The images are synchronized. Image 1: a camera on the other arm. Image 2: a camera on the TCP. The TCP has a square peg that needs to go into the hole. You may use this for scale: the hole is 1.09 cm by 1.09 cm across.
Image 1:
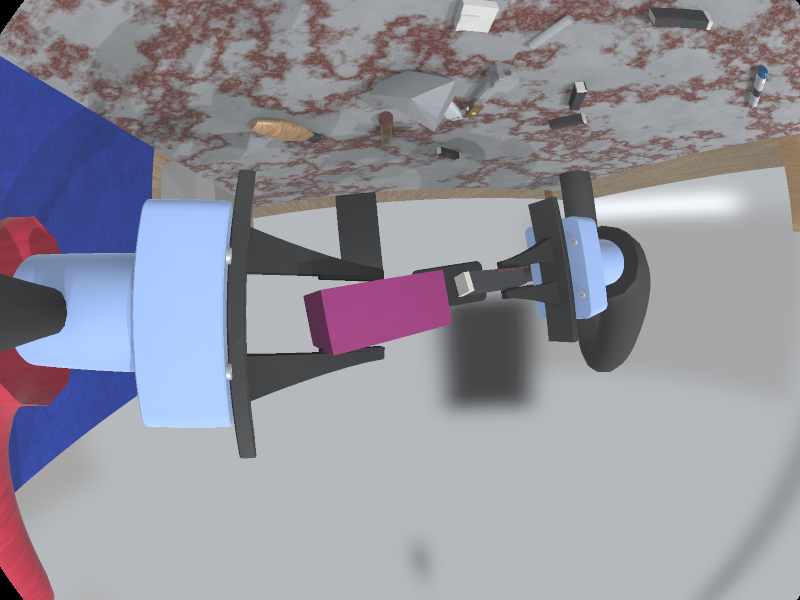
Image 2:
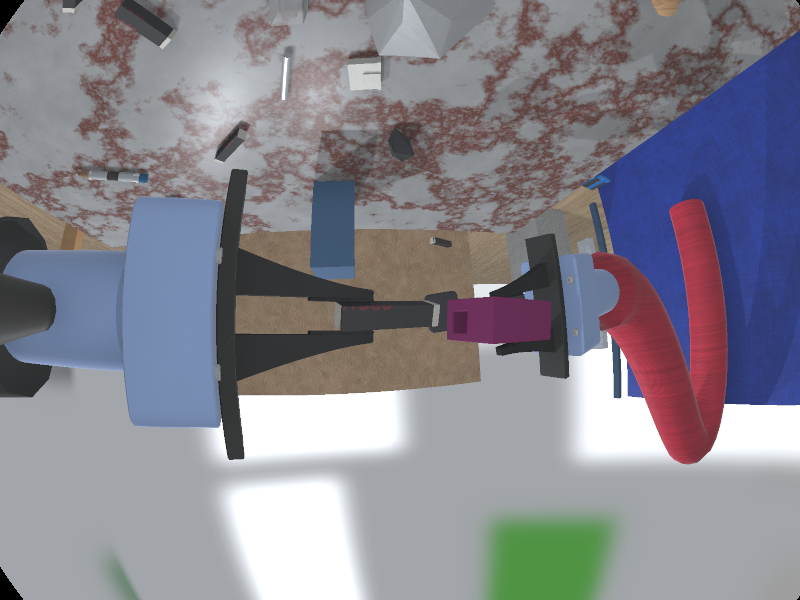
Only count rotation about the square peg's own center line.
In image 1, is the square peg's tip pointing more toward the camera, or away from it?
toward
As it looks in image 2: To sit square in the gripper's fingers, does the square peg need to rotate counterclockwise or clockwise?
counterclockwise
